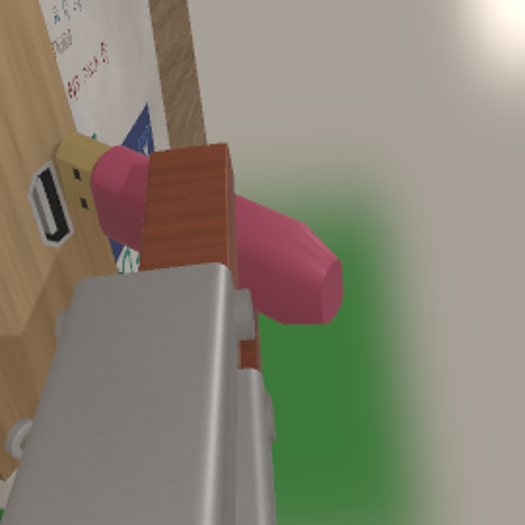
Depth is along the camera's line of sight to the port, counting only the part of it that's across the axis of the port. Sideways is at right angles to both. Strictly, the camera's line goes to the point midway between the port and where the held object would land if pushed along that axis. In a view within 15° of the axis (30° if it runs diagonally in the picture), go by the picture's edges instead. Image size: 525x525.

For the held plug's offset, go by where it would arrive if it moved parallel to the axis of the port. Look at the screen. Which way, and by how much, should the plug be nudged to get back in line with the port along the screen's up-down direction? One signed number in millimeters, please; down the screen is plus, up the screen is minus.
+7 mm
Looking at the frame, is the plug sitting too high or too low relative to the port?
Too high
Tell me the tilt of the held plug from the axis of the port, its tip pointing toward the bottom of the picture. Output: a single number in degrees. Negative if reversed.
-2
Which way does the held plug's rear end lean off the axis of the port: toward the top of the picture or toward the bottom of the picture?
down
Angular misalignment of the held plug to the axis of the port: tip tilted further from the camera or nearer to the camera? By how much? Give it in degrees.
nearer, 3°
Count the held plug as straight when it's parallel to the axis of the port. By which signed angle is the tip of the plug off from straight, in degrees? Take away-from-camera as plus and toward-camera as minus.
-3°
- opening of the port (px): (49, 208)
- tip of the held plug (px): (70, 171)
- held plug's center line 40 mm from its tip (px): (280, 268)
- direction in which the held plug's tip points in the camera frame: [-0.80, -0.25, 0.54]
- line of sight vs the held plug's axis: 53°
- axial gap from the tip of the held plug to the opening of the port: 3 mm
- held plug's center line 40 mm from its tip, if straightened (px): (278, 254)
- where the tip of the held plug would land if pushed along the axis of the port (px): (57, 166)
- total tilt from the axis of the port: 4°
